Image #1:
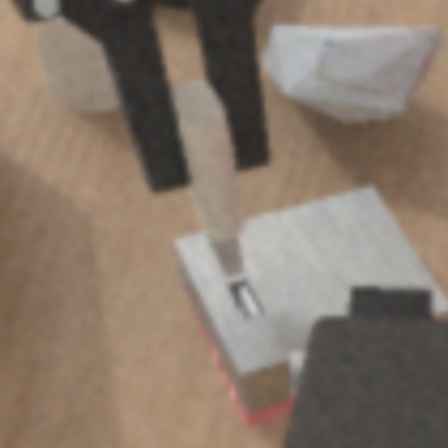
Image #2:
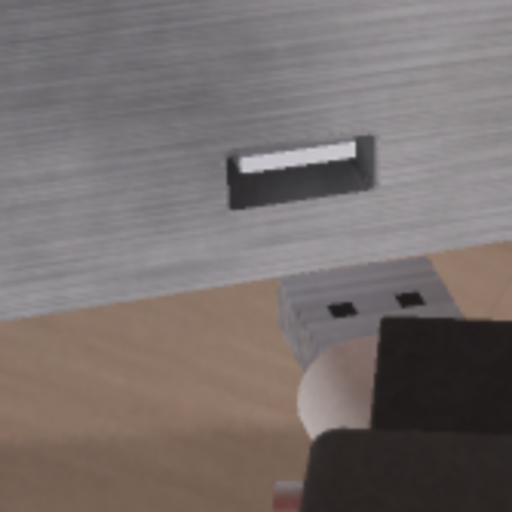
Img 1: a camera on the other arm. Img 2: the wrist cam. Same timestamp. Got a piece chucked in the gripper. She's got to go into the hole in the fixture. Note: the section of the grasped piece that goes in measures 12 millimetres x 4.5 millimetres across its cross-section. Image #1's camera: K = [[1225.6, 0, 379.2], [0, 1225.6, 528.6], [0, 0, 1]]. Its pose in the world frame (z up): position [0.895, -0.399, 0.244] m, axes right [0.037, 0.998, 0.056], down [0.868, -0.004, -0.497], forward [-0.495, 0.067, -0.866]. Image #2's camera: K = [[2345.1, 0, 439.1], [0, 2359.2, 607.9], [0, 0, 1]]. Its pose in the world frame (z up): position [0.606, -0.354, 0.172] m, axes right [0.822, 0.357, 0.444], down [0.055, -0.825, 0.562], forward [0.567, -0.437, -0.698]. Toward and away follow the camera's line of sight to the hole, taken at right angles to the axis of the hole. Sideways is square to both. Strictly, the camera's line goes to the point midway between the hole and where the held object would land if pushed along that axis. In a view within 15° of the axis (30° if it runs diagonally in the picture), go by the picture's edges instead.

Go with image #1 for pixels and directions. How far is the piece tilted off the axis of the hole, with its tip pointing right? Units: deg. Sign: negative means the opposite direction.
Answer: 3
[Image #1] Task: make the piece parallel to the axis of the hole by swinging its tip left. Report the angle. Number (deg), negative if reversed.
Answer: 3
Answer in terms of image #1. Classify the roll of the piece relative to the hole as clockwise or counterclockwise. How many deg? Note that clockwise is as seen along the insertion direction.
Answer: 0°
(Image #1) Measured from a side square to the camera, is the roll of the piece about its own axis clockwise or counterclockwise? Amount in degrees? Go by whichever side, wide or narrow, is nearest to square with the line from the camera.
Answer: Unclear from this view: somewhere between 2° counterclockwise and 31° counterclockwise. I'd look again from closer, or from another side.
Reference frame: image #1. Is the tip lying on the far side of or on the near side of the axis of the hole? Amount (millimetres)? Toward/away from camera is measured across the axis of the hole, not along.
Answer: 0.5 mm to the near side
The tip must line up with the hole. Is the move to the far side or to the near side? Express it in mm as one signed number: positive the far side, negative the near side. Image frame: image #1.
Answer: 0.5
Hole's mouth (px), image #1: (245, 298)
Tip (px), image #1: (227, 259)
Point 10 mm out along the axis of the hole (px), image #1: (242, 267)
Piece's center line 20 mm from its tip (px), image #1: (213, 189)
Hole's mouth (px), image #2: (302, 172)
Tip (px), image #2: (352, 289)
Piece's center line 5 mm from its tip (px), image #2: (372, 325)
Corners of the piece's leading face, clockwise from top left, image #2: (277, 275), (427, 253), (424, 302), (276, 325)
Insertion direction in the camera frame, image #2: [-0.35, -0.58, 0.73]
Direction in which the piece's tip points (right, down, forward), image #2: [-0.33, -0.63, 0.70]
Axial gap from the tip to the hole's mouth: 13.4 mm
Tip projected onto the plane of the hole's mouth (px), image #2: (298, 209)
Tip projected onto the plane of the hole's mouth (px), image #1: (231, 301)
